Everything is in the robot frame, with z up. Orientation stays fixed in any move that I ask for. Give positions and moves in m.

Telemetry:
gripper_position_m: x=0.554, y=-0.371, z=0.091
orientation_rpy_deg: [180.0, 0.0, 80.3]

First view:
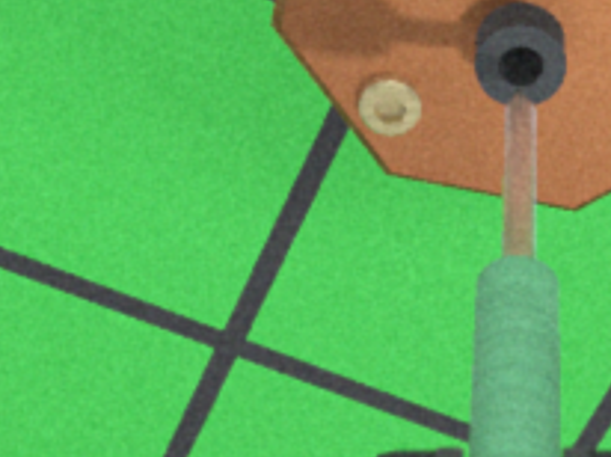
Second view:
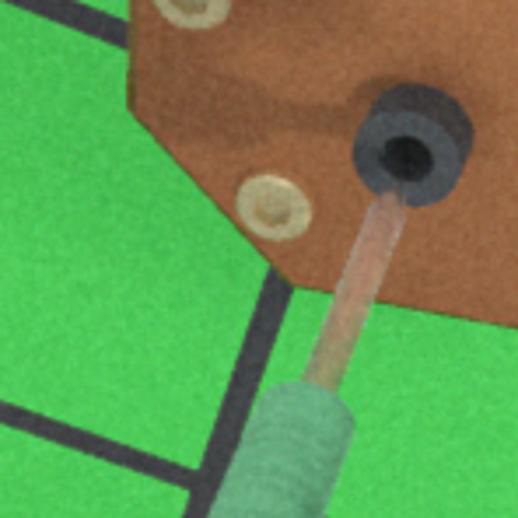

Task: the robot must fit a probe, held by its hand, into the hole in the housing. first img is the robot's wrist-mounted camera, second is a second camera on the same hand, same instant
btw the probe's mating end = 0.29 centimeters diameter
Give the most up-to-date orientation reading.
[180.0, 0.0, 80.3]
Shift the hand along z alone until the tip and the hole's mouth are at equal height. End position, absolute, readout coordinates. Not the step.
x=0.554, y=-0.371, z=0.088
